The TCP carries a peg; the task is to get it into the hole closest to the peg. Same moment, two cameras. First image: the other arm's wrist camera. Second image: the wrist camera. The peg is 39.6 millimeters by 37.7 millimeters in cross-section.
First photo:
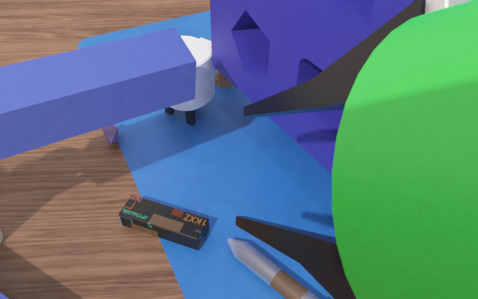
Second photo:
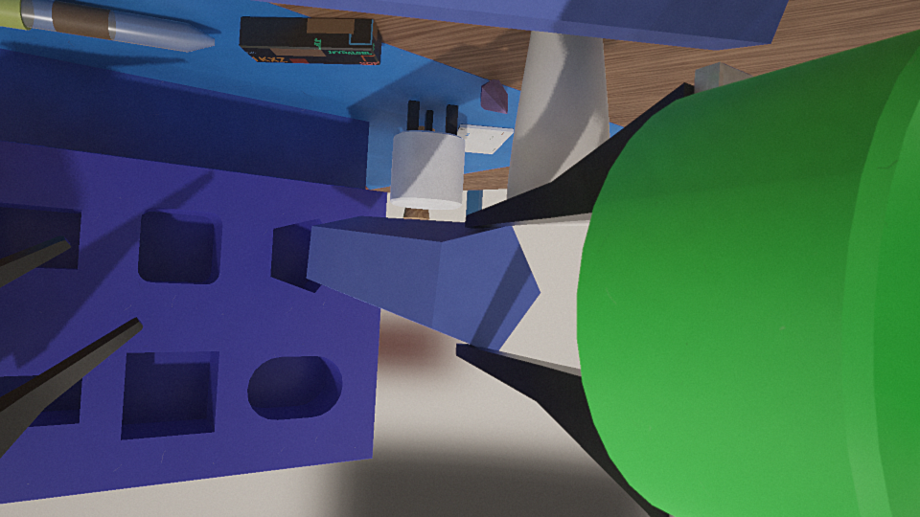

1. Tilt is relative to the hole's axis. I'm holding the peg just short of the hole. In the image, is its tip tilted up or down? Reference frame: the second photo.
Up
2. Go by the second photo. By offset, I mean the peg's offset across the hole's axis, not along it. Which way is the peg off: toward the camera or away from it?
Away from the camera, 6.0 mm.
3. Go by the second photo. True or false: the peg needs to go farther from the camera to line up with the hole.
False
